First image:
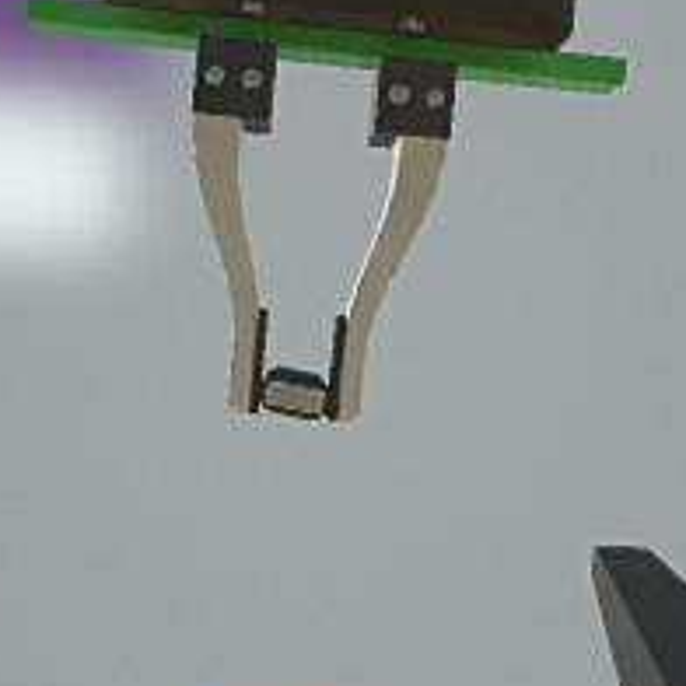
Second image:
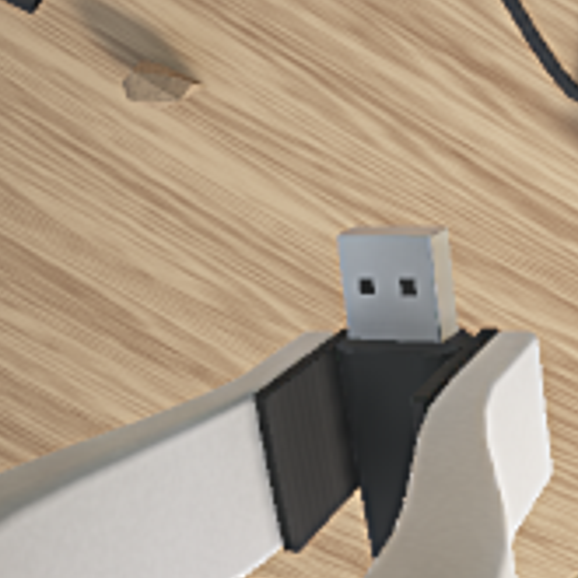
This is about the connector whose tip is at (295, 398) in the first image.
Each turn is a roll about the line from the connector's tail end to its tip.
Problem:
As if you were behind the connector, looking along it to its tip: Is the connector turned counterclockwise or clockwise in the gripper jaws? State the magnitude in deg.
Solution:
Counterclockwise, 6.9°
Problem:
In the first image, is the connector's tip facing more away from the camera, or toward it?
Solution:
Toward
